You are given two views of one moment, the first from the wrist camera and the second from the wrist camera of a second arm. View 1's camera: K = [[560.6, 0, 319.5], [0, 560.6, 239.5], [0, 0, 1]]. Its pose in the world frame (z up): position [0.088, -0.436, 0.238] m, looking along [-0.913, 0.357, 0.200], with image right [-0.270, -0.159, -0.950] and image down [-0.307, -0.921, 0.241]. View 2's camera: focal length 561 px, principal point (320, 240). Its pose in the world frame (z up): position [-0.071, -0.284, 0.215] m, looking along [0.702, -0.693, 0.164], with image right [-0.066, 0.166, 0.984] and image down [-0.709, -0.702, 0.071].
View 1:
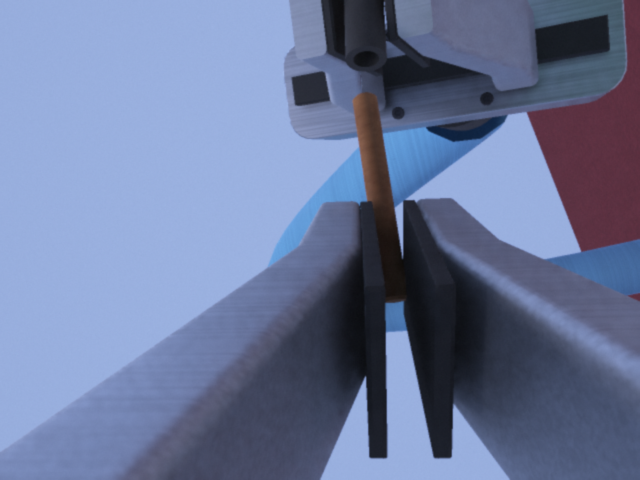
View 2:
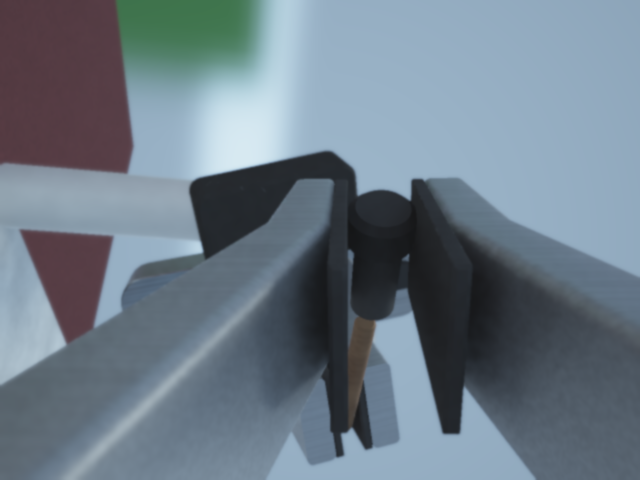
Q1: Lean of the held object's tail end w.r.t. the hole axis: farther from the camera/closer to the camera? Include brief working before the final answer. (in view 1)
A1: If it were straight, the held object would be seen about 57° from end-on
It's seen about 61° from end-on
Its tail end leans 61 - 57 = 4° farther from the camera, so its tip points closer to the camera
So: farther
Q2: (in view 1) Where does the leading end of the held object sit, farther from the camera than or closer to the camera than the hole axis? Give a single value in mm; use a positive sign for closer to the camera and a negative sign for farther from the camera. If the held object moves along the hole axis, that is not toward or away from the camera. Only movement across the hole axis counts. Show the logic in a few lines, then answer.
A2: View 1: tip at (364, 97), hole at (366, 59)
View 2: tip at (365, 322), hole at (372, 302)
Let g be the gap along the axis, d the offset away from view 1's camera, and s the offset to the right in view 1
s ≈ -0.6 mm
In view 1 it looks 6.8 mm out along the axis: 0.8 g + 0.59 d = 6.8
In view 2 it looks -0.9 mm across the axis (right is positive): 0.39 d - 0.92 s = -0.9
Solving: g = 11.2 mm, d = -3.7 mm
So: 3.7
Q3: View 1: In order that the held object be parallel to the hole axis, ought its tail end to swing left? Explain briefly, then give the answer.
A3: Tip at (364, 97)
30 mm back along its center line: (387, 249)
If it were straight, that would be at (369, 248)
The difference has a component of 17.9 px right
At about 5.81 px/mm, that's 17.9 / 5.81 = 3.1 mm
Its tail end leans asin(3.1 / 30) = 6° that way, so its tip points left
So: yes
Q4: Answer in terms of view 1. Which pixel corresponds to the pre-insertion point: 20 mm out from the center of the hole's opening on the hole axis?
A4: (369, 148)
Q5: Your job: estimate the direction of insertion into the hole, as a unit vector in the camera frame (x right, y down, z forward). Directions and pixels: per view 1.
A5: [-0.01, -0.95, 0.32]
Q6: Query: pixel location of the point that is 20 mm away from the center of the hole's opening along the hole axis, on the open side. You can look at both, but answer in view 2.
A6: (365, 361)
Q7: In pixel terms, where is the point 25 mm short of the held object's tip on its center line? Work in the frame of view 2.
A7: (350, 392)
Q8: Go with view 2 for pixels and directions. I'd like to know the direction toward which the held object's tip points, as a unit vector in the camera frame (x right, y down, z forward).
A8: [0.09, -0.76, -0.65]
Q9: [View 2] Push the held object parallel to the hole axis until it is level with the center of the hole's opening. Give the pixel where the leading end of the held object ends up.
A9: (369, 287)
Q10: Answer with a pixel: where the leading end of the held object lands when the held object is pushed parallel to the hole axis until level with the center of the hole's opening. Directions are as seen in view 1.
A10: (362, 47)
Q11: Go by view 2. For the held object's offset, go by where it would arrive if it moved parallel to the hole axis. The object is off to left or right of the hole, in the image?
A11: Left
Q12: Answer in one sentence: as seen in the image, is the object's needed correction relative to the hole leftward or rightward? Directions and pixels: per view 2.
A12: Its needed correction is rightward.
